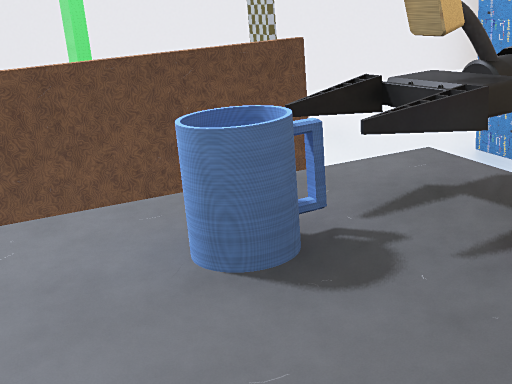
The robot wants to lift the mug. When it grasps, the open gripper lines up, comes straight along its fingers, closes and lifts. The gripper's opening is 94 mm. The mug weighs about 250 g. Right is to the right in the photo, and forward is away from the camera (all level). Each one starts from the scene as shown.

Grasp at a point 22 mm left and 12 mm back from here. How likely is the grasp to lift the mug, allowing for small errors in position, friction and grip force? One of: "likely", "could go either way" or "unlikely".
likely

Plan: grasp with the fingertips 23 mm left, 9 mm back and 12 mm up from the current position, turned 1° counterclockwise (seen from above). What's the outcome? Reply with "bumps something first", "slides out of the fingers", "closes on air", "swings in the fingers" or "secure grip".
closes on air

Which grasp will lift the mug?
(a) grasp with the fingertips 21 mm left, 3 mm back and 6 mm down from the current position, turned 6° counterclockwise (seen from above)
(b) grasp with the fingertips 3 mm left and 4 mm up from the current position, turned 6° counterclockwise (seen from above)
(a)

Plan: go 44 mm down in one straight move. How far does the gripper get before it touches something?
All the way

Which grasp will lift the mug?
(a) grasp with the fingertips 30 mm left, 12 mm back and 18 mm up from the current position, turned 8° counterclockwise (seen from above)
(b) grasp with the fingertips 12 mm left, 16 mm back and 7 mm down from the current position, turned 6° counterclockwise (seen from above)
(b)

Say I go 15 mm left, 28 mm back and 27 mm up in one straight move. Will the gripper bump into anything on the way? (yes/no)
no

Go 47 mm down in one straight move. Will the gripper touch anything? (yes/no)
no
